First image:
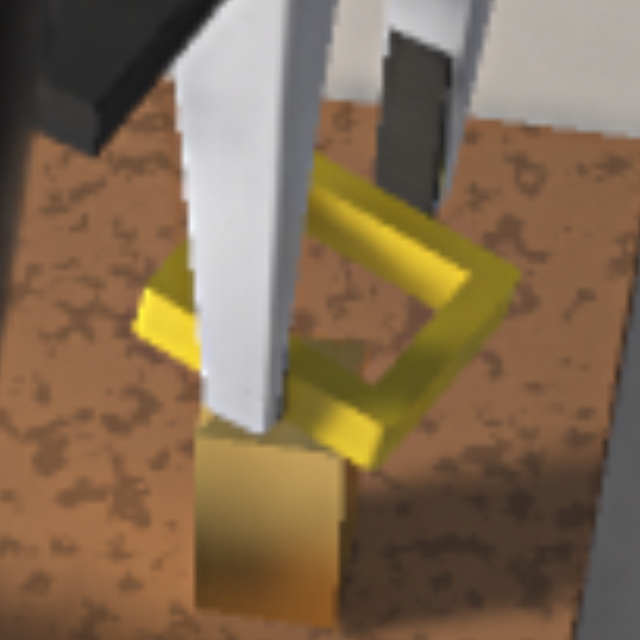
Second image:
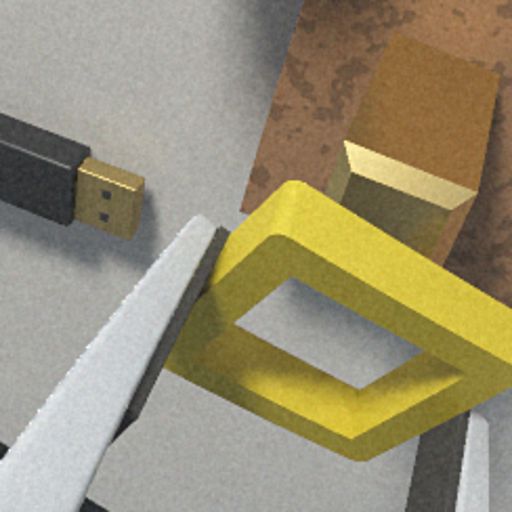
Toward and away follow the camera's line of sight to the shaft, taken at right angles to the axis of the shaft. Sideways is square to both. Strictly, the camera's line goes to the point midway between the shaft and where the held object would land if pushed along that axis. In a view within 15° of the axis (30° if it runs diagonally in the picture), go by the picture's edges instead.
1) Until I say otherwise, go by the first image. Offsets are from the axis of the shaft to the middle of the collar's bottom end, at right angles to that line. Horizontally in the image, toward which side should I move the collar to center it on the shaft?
The left.
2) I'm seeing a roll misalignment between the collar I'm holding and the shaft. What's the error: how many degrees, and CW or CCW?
20.7° CW
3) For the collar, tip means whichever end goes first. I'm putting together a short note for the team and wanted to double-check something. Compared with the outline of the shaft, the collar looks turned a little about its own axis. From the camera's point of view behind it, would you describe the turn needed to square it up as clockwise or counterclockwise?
Counterclockwise
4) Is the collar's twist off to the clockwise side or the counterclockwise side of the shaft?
clockwise
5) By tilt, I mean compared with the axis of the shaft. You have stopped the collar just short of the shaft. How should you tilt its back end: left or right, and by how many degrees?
Left, 12.1°
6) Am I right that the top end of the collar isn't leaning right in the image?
No
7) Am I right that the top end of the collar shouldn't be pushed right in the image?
Yes
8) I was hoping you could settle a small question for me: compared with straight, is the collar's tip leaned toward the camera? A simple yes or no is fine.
Yes
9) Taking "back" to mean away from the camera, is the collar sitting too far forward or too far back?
too far forward
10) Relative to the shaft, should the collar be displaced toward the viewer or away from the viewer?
Away from the viewer
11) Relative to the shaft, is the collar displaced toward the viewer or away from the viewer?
Toward the viewer
